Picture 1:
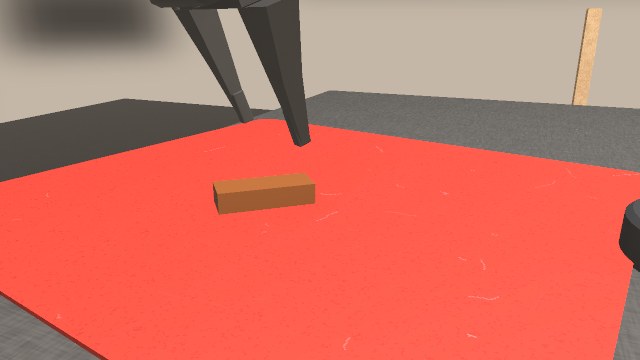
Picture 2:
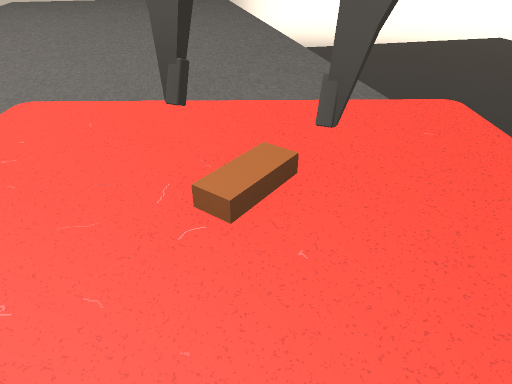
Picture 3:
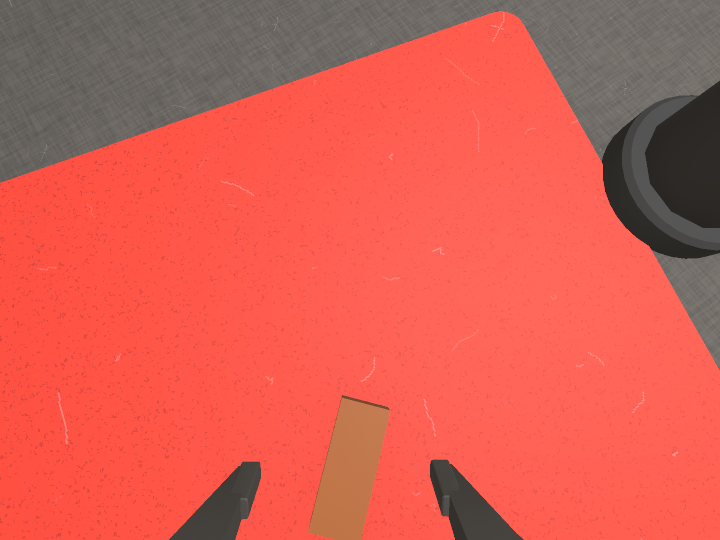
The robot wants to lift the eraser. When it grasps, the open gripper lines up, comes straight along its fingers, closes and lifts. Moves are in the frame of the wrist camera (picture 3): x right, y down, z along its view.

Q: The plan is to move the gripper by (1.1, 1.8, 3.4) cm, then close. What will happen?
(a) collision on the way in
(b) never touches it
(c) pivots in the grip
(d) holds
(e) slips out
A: d
